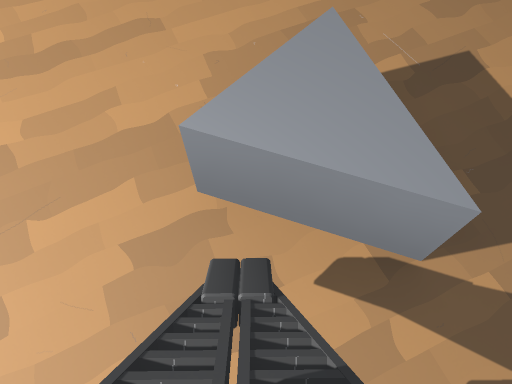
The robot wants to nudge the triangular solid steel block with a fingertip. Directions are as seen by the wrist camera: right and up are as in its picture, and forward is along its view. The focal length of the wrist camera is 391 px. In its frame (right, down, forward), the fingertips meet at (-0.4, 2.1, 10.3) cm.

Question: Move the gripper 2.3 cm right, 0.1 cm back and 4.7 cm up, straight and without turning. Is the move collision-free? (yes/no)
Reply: no

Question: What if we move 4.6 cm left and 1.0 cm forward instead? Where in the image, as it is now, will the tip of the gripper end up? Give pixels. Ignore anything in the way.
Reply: (80, 265)

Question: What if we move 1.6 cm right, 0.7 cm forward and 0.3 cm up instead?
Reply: (299, 255)

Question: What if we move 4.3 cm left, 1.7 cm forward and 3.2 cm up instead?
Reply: (101, 155)

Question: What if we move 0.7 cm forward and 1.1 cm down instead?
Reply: (241, 307)

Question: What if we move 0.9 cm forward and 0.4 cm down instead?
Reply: (241, 281)
